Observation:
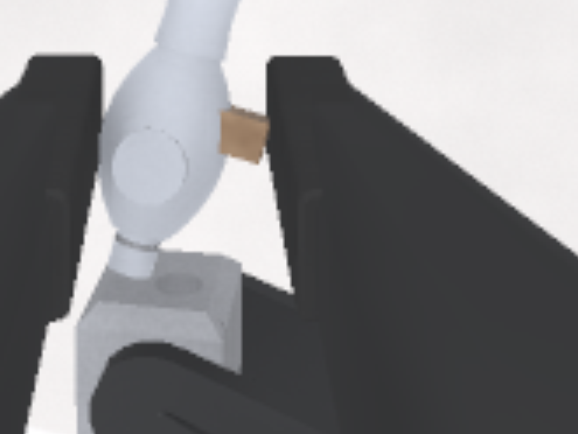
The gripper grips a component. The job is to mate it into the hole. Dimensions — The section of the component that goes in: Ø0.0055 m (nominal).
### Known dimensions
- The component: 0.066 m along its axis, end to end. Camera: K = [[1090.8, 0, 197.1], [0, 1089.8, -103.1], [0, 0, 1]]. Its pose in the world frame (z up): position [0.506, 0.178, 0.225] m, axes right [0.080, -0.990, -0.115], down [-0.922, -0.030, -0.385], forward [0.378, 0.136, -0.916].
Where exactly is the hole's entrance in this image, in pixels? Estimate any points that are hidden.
[178, 284]
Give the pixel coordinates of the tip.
[129, 269]
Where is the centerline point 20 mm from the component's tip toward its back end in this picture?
[173, 106]
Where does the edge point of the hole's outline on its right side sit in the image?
[201, 283]
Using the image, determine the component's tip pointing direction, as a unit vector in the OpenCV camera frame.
[-0.26, 0.96, -0.05]
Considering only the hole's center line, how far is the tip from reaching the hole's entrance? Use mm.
4 mm
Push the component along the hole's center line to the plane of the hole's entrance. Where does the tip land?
[129, 300]
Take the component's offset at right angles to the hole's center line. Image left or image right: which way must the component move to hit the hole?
Image right
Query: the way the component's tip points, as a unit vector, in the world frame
[-0.93, 0.23, -0.30]
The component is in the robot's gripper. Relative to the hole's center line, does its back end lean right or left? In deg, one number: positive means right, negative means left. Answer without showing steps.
+15
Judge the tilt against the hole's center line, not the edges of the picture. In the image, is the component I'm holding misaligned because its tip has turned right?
No
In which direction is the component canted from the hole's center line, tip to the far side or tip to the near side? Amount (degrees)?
12 degrees to the near side
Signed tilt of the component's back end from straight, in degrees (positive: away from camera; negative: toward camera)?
+12°
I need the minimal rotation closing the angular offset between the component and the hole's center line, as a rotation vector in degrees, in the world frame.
[-7, -14, 11]
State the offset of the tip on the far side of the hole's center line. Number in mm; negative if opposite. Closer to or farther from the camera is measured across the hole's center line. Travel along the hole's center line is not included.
-4
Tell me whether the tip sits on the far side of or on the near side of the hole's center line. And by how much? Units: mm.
4 mm to the near side
